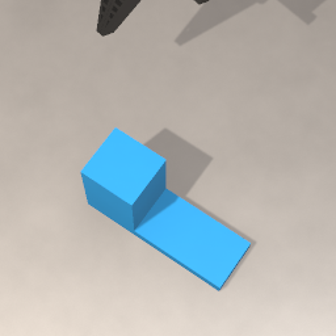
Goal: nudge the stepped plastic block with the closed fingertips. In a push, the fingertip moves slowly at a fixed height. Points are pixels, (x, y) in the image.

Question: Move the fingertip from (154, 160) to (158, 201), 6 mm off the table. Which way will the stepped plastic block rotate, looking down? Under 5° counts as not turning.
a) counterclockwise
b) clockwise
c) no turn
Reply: b
